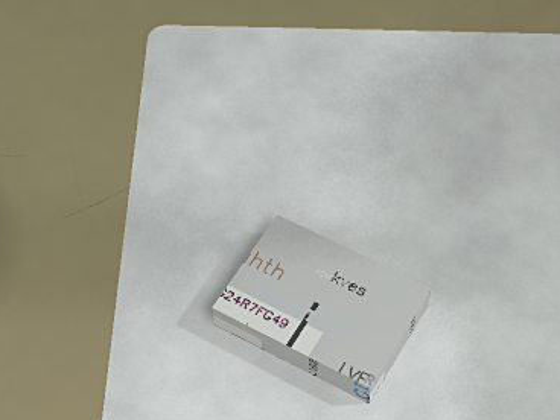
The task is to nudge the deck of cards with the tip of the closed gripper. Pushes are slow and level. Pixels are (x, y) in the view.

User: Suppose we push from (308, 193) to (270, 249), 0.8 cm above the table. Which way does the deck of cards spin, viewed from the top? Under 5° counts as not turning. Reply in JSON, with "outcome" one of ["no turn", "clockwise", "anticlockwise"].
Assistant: {"outcome": "anticlockwise"}

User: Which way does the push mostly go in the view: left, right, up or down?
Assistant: down
